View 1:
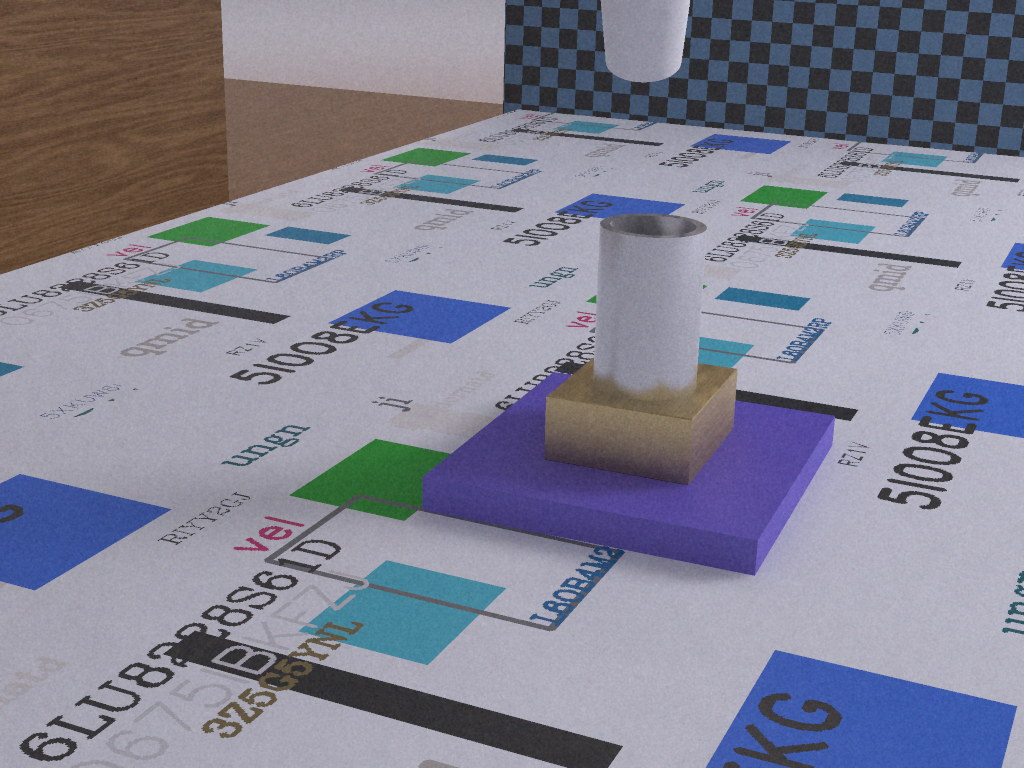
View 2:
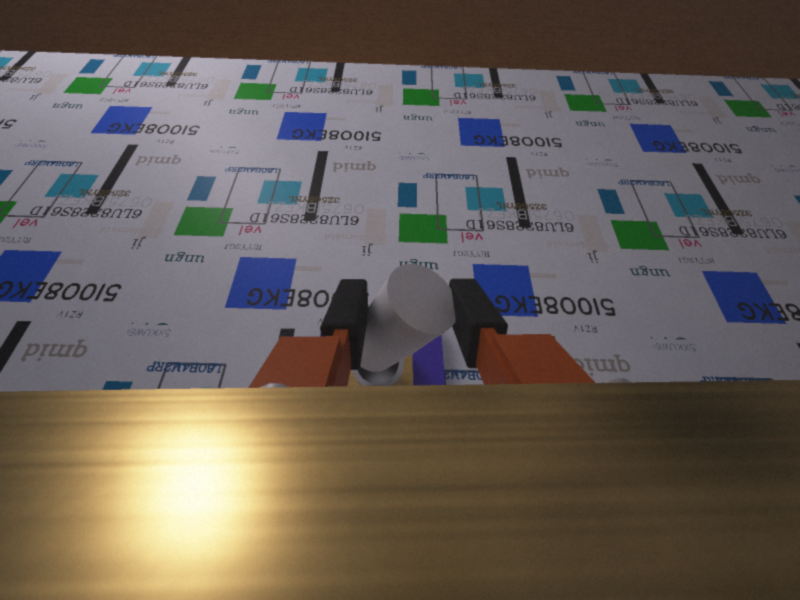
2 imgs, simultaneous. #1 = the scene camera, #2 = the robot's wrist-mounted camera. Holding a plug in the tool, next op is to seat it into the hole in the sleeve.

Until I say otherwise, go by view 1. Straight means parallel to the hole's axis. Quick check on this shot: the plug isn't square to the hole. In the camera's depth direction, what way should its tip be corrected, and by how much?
Toward the camera, 26°

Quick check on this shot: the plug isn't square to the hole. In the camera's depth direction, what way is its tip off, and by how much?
Away from the camera, 26°

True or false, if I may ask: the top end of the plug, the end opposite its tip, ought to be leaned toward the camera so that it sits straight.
False

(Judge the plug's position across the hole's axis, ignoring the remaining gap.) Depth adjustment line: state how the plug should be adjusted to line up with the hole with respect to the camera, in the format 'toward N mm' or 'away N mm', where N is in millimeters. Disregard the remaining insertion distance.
toward 1.2 mm

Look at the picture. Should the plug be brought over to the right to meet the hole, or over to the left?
right

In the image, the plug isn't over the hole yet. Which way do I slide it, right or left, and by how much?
Right, 5.0 mm

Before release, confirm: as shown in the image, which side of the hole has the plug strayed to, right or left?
Left
